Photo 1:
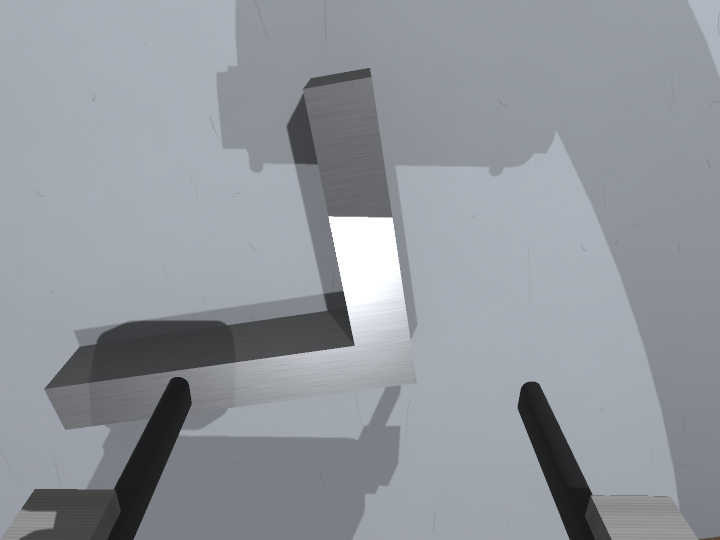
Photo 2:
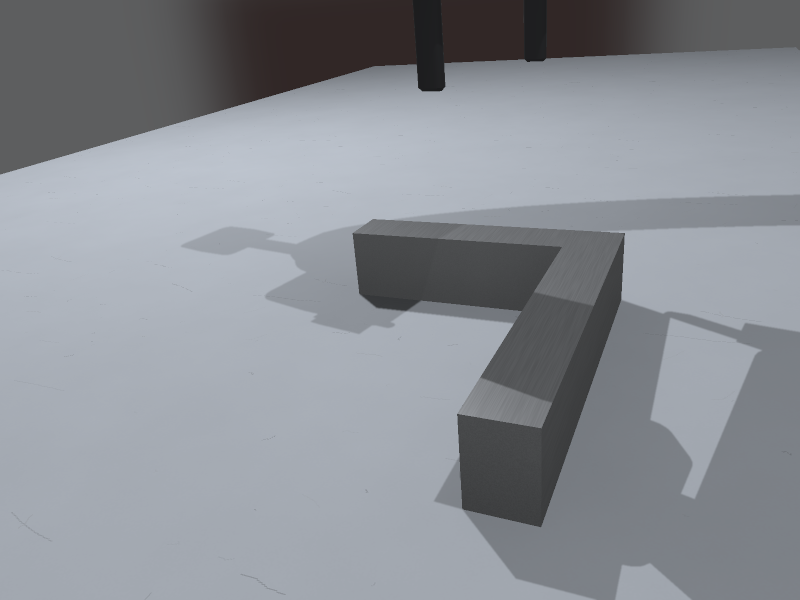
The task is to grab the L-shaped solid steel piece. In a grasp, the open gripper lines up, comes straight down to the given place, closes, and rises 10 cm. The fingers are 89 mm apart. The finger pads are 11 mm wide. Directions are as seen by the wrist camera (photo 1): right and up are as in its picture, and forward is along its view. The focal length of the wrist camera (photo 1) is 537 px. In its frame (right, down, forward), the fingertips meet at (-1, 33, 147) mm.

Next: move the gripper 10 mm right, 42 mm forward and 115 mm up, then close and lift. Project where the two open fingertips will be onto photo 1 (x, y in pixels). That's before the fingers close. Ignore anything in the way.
(257, 35) and (511, 39)

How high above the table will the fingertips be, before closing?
20 mm

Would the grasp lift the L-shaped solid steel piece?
No.
